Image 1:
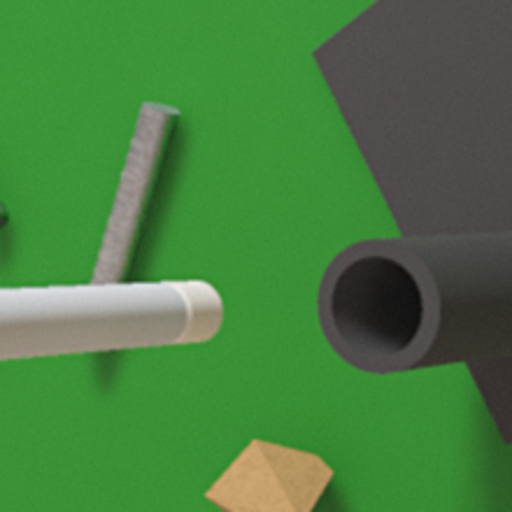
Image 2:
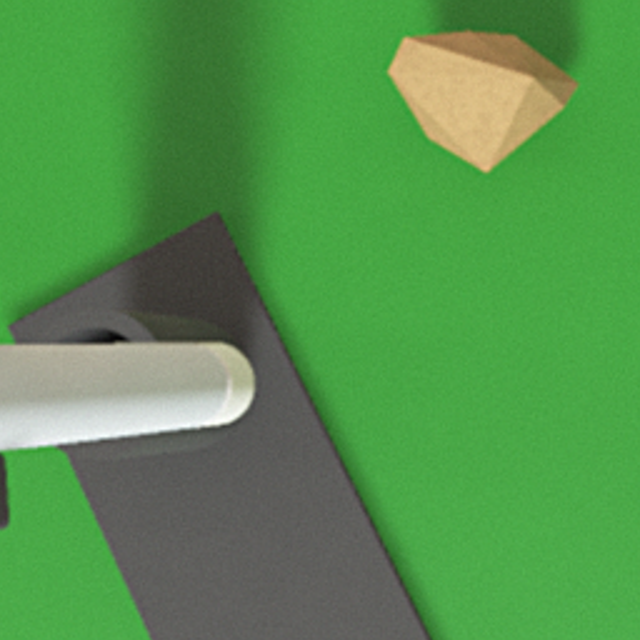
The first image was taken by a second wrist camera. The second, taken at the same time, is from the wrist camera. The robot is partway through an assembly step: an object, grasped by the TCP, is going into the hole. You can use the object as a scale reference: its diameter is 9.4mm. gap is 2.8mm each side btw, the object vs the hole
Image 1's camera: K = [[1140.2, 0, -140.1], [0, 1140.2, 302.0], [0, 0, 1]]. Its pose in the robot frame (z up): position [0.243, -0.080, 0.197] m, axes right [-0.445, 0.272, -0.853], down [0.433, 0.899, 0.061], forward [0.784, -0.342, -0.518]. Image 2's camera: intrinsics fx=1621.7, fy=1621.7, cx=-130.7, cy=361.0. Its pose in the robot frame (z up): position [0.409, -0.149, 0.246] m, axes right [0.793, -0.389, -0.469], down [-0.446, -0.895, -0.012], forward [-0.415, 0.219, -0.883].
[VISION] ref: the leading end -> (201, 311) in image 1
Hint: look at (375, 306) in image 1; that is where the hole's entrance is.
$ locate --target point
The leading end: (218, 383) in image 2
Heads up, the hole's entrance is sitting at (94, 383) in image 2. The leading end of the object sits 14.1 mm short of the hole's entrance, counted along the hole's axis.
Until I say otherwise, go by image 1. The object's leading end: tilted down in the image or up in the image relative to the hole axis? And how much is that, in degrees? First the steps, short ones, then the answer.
Leading end at (201, 311)
30 mm back along its center line: (68, 320)
If it were straight, that would be at (56, 324)
The difference has a component of 3.4 px up in the image
At about 6.98 px/mm, that's 3.4 / 6.98 = 0.5 mm
Its back end leans asin(0.5 / 30) = 1° that way, so its leading end points down in the image
So: 1 degree down
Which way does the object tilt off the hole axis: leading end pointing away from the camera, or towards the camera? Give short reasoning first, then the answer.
If it were straight, the object would be seen about 42° from end-on
It's seen about 37° from end-on
Its back end leans 42 - 37 = 5° towards the camera, so its leading end points away from the camera
So: away
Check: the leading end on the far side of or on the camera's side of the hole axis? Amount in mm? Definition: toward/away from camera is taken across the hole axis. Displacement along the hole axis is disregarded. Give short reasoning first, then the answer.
Image 1: leading end at (201, 311), hole at (375, 306)
Image 2: leading end at (218, 383), hole at (94, 383)
Let g be the gap along the axis, d the offset away from image 1's camera, and s the offset downward in image 1
s ≈ -1.8 mm
In image 1 it looks 25.0 mm out along the axis: 0.57 g + 0.82 d + 0.01 s = 25.0
In image 2 it looks -14.6 mm out along the axis: 0.34 g - 0.93 d + 0.09 s = -14.6
Solving: g = 14.1 mm, d = 20.7 mm
So: 20.7 mm to the far side
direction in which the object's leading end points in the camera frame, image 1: [0.81, -0.04, 0.59]
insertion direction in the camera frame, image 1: [0.85, -0.06, 0.52]
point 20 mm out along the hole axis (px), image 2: (36, 383)
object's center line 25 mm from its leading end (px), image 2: (132, 388)
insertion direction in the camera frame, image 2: [0.47, 0.01, 0.88]
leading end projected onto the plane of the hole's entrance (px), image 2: (249, 383)
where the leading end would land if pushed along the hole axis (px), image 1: (261, 305)
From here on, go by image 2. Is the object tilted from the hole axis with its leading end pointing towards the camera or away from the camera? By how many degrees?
5 degrees towards
